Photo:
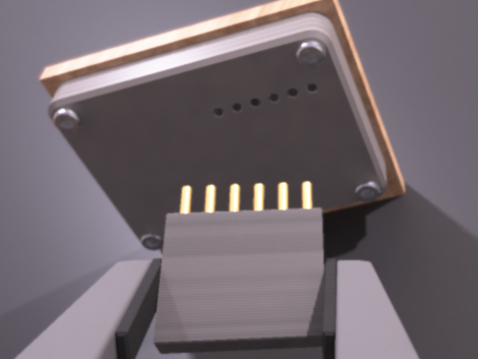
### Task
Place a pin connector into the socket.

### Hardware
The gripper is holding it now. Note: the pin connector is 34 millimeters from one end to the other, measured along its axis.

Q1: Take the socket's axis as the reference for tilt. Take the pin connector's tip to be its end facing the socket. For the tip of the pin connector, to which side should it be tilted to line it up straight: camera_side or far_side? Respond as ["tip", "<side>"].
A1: ["tip", "far_side"]
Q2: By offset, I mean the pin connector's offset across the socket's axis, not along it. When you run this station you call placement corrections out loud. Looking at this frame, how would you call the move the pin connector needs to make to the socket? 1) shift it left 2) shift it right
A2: 2
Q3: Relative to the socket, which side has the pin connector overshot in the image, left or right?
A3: Left
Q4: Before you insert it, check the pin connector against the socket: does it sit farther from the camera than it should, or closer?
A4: Closer
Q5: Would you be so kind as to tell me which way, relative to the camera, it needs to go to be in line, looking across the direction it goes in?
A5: Away from the camera
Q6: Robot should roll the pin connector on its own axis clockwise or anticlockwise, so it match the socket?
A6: anticlockwise
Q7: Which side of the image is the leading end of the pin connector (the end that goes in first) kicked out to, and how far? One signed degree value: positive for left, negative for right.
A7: 5.5°
